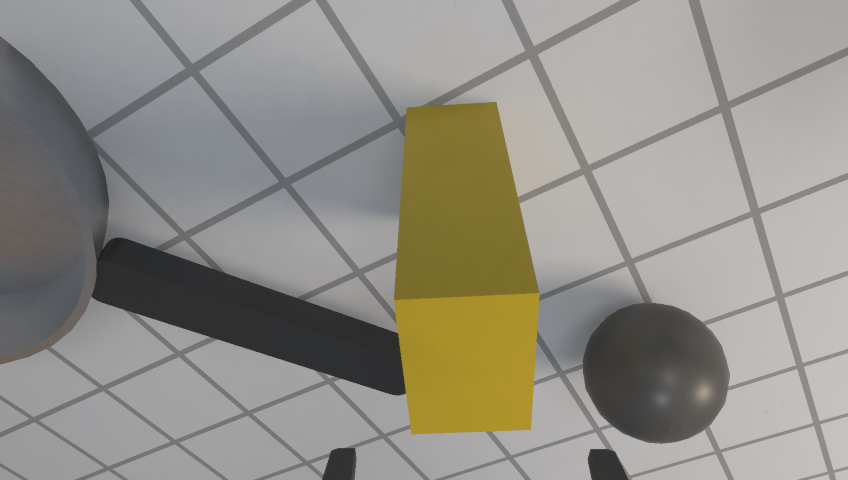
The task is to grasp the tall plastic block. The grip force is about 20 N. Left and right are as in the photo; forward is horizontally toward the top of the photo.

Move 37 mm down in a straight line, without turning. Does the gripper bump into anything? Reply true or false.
false
